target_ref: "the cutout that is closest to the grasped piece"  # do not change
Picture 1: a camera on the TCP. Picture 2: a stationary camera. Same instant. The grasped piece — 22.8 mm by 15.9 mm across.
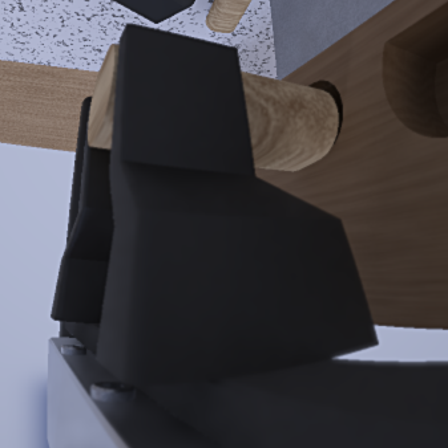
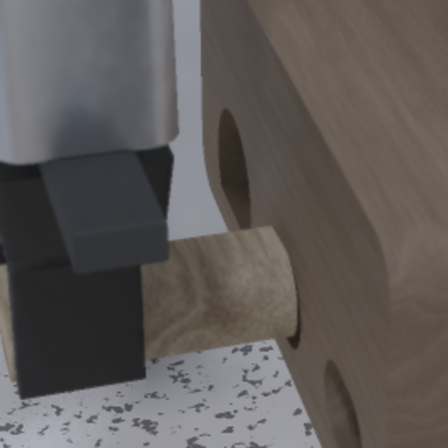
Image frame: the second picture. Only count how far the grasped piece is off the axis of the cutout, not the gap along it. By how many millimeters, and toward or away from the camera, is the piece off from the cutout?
1.4 mm toward the camera.

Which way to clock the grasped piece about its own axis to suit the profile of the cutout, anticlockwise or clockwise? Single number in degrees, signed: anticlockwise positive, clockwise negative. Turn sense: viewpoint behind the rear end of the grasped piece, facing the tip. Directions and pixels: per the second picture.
-6

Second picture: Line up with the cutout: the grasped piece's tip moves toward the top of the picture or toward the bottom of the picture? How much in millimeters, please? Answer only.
Down, 1.4 mm

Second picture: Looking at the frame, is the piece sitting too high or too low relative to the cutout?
Too high

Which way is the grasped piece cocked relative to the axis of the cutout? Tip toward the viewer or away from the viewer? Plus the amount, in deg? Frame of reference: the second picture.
0°

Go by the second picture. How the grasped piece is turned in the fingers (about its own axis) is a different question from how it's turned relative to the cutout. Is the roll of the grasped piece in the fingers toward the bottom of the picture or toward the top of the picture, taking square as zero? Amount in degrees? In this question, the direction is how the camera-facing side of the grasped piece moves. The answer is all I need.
0°
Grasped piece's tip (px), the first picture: (304, 131)
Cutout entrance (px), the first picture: (307, 123)
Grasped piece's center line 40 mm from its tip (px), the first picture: (133, 102)
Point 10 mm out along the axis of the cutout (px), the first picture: (271, 116)
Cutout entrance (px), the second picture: (283, 288)
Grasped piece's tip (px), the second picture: (280, 280)
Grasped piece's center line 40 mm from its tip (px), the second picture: (43, 317)
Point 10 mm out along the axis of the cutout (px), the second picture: (225, 297)
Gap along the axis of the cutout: 0.5 mm
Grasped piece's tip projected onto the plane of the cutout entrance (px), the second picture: (283, 279)
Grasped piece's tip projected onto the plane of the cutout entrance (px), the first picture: (306, 131)
